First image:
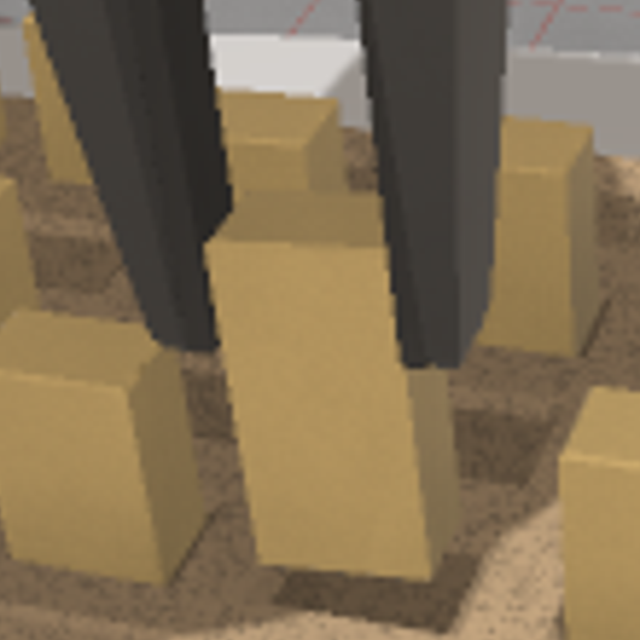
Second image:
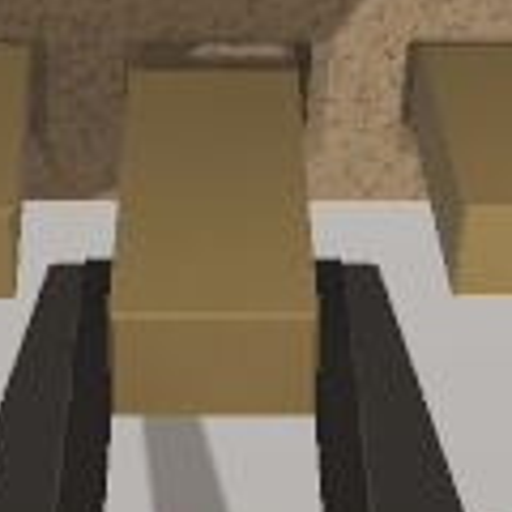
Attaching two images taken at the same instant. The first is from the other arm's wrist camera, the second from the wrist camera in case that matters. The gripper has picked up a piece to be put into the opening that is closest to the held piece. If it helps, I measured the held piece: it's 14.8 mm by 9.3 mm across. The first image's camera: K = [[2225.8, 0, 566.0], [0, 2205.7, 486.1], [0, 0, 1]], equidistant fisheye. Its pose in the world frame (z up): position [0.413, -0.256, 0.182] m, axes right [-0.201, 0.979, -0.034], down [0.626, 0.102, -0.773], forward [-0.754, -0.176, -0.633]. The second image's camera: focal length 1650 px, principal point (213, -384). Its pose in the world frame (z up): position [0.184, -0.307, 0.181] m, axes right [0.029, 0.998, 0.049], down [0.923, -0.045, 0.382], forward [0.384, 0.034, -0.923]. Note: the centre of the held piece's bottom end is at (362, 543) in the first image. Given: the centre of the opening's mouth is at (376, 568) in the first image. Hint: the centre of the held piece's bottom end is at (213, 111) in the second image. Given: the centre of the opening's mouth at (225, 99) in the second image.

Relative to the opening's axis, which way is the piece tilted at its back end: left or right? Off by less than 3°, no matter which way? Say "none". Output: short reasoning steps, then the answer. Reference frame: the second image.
Tip at (213, 111)
30 mm back along its center line: (213, 361)
If it were straight, that would be at (233, 385)
The difference has a component of 18.4 px left
At about 13.89 px/mm, that's 18.4 / 13.89 = 1.3 mm
Its back end leans asin(1.3 / 30) = 2° that way, so its tip points right
Final answer: none
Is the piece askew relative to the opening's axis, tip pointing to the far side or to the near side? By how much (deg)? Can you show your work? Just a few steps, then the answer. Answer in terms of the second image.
If it were straight, the piece would be seen about 39° from end-on
It's seen about 35° from end-on
Its back end leans 39 - 35 = 4° to the near side, so its tip points to the far side
Final answer: 4° to the far side
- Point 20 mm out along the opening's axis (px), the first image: (354, 377)
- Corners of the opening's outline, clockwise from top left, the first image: (310, 517), (483, 545), (446, 622), (268, 592)
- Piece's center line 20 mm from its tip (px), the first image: (332, 337)
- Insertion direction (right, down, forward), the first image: [0.03, 0.77, 0.63]
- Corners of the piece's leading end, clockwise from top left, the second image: (133, 70), (292, 70), (291, 152), (135, 152)
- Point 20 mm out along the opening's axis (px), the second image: (239, 264)
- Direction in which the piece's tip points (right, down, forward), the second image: [0.00, -0.31, 0.95]
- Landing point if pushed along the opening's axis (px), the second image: (212, 95)
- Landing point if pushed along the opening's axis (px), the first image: (364, 563)
